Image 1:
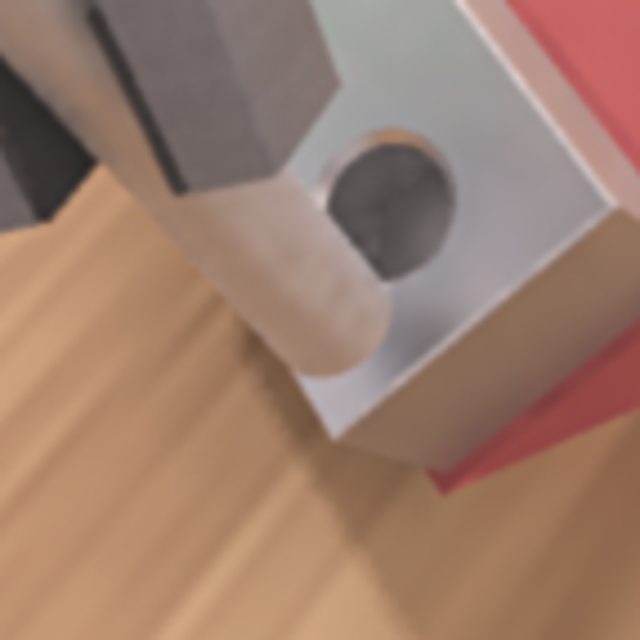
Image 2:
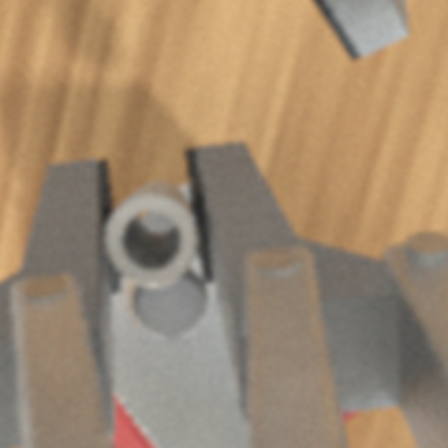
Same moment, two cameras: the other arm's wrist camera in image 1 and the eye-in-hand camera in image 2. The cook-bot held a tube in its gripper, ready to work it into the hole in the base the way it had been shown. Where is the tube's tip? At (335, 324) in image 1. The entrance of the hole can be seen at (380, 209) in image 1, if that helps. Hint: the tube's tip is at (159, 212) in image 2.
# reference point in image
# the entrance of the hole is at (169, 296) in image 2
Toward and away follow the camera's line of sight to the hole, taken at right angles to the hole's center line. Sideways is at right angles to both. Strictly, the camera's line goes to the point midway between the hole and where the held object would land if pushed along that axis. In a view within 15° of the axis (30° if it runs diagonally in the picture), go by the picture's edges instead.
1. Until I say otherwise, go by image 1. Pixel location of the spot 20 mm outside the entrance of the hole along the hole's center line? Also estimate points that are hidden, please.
(260, 148)
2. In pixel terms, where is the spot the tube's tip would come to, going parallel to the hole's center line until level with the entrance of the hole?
(383, 343)
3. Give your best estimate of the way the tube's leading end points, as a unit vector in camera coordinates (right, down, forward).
[0.51, 0.56, 0.65]
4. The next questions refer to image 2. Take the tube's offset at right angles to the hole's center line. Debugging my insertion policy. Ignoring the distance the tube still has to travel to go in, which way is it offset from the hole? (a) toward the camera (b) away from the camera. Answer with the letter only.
b
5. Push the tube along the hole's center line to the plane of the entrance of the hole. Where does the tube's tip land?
(161, 227)
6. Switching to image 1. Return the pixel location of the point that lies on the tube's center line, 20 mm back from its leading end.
(214, 185)
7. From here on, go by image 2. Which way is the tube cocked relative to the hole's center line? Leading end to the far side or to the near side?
far side
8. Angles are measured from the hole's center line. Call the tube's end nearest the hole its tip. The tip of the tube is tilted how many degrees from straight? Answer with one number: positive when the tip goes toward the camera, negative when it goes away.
-21°
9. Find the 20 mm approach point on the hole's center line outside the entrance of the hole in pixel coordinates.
(165, 265)
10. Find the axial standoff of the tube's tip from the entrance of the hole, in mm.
8.5
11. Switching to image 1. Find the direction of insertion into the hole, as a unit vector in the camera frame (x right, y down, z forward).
[0.56, 0.24, 0.79]
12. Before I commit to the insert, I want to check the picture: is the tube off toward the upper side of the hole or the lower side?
It's off toward the lower side in the picture.
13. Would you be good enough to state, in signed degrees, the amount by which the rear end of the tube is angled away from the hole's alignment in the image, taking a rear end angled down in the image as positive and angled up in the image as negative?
-19°
